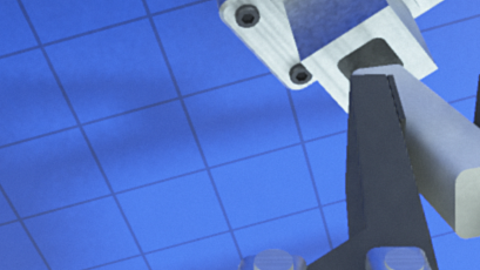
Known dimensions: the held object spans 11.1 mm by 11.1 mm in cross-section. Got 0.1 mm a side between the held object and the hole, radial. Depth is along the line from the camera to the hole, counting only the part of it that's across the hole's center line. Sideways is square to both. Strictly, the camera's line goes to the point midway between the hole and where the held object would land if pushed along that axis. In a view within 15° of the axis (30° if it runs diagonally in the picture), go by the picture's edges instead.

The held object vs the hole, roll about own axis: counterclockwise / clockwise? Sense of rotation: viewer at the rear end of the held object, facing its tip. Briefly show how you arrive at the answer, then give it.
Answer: Across its tip, its midline runs from (350, 97) to (405, 90)
Matched to the hole, that would run from (356, 112) to (400, 75)
So it's rolled about 36° clockwise
Answer: Clockwise
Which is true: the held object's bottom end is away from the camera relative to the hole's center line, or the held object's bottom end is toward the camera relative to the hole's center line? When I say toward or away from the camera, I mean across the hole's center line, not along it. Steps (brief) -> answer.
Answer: Tip at (378, 93), hole at (370, 65)
Gap along the axis ≈ 11.7 mm
Pushed straight in, it lands at (364, 57)
Its miss has a component of 9.8 px toward the camera
Scale that way ≈ 3.69 px/mm
Offset = 9.8 / 3.69 = 2.7 mm
Answer: Toward
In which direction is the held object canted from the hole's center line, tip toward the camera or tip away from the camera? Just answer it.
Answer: Away
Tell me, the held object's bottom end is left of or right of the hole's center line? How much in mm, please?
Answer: Left, 0.6 mm
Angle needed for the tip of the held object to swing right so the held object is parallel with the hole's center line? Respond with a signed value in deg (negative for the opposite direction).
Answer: 11
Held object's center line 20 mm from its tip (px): (416, 130)
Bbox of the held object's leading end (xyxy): [350, 63, 405, 124]
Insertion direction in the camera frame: [-0.14, -0.62, 0.77]
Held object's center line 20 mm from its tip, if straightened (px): (406, 165)
